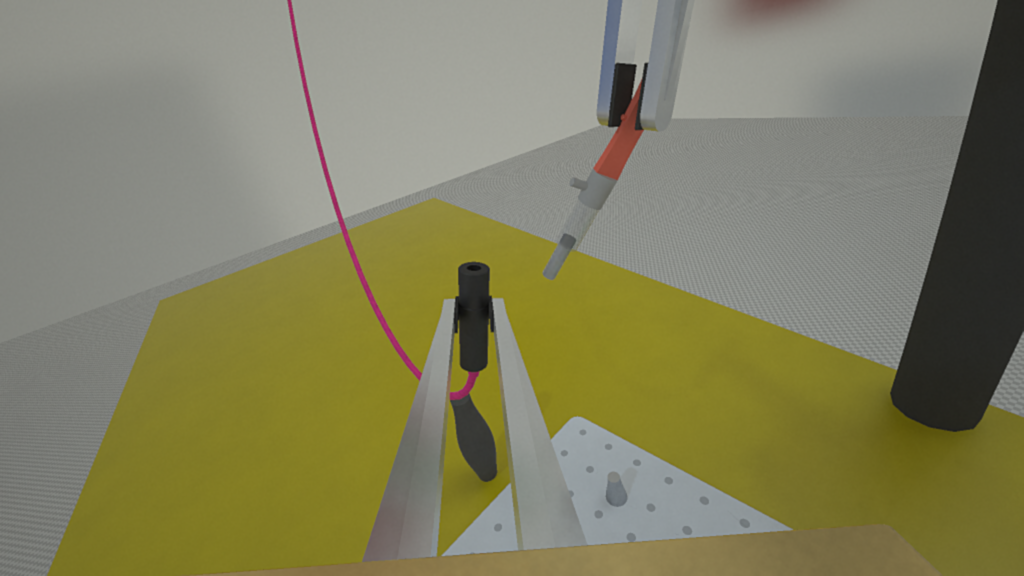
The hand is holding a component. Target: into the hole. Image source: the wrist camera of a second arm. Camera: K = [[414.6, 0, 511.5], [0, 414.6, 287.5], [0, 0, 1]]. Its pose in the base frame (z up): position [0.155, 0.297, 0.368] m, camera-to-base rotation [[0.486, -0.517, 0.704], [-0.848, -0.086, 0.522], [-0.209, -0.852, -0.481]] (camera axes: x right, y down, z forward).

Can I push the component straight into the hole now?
No. Swing the component's tail end 20.0 deg left and 7.4 deg away from the camera, pivoting on its leading end. Move the component 29 mm left and 10 mm away from the camera. Then slide it straight in.
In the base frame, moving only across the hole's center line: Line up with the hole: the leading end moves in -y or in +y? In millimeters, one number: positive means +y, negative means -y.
30
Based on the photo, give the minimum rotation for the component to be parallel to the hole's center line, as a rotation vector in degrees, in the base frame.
[-21, -4, 2]
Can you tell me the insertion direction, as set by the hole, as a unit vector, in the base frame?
[-0.15, 0.20, -0.97]
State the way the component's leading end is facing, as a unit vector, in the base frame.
[-0.19, 0.54, -0.82]
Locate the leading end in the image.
(548, 275)
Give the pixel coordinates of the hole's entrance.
(474, 267)
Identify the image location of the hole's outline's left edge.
(466, 267)
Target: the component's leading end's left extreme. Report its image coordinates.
(542, 273)
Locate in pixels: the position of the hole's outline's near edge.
(473, 270)
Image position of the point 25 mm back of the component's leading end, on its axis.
(579, 220)
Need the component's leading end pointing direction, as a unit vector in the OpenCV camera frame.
[-0.38, 0.75, 0.54]
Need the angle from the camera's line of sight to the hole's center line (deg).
64.9
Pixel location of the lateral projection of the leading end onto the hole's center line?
(474, 261)
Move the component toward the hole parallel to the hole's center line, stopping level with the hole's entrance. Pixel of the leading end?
(547, 282)
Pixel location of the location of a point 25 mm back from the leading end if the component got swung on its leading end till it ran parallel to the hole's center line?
(554, 212)
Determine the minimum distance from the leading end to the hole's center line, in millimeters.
31
